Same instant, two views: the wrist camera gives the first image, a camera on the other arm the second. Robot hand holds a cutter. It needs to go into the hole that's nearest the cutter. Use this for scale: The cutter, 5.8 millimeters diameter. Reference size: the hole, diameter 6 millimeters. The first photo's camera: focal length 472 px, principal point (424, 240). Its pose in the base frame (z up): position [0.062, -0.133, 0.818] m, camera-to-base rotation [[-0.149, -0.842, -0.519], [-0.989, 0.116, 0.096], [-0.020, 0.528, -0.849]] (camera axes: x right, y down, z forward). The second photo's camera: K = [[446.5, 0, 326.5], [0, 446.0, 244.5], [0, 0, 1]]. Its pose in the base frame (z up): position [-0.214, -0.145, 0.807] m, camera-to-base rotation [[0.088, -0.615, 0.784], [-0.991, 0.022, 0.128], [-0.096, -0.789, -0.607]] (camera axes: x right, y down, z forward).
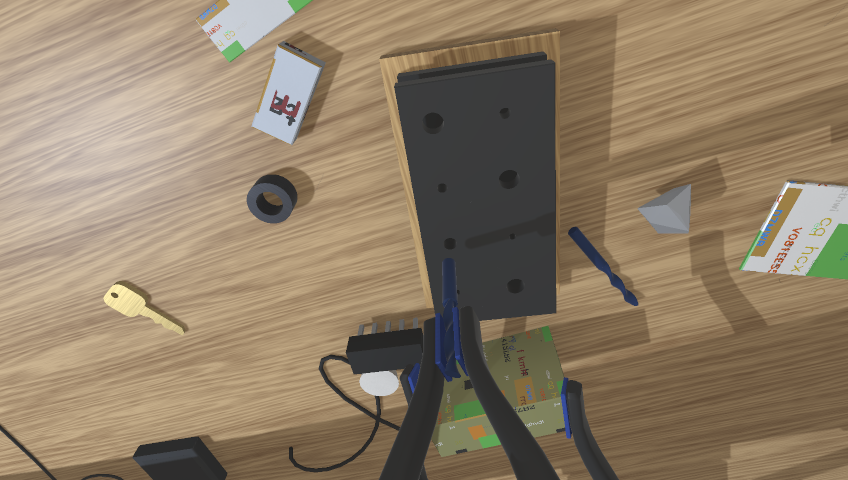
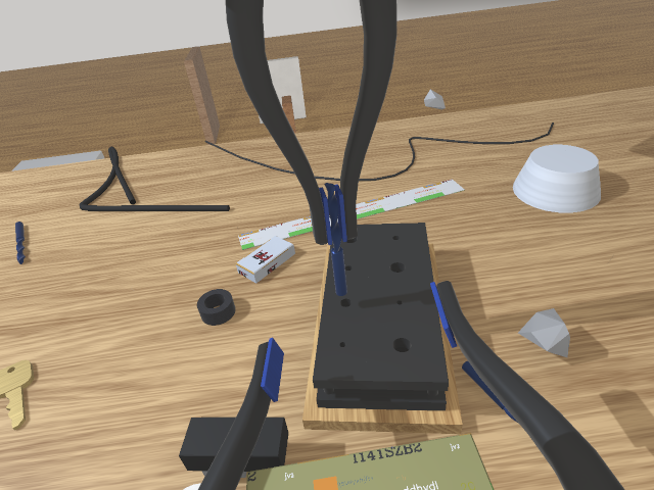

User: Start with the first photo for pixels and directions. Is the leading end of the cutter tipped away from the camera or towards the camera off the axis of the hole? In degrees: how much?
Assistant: 0 degrees
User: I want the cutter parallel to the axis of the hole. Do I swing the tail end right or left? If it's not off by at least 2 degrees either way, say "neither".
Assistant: neither
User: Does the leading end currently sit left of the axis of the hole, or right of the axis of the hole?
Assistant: Left
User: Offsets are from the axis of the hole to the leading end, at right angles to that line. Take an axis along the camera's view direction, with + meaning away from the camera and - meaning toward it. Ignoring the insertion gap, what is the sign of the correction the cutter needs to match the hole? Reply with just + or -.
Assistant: -
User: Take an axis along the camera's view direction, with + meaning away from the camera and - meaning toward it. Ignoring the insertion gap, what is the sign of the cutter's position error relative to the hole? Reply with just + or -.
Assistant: +
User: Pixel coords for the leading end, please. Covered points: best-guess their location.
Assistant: (448, 262)
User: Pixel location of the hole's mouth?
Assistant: (450, 243)
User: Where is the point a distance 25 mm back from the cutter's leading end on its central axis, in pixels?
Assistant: (450, 299)
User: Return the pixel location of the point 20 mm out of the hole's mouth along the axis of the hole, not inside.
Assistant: (451, 270)
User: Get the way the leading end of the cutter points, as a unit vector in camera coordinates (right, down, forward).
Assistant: [0.02, -0.53, 0.85]
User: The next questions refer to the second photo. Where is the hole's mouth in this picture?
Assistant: (345, 302)
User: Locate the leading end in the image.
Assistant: (341, 292)
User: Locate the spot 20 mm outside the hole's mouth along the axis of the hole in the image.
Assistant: (343, 274)
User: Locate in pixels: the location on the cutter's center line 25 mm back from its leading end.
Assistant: (337, 254)
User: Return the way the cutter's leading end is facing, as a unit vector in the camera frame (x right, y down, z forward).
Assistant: [0.10, 0.79, 0.61]
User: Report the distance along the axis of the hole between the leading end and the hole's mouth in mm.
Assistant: 10.1 mm
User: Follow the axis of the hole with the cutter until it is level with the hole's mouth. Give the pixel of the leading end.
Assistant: (343, 307)
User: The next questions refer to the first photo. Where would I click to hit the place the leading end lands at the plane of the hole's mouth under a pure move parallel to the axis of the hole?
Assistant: (448, 249)
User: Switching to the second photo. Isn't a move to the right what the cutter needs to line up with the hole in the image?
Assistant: Yes
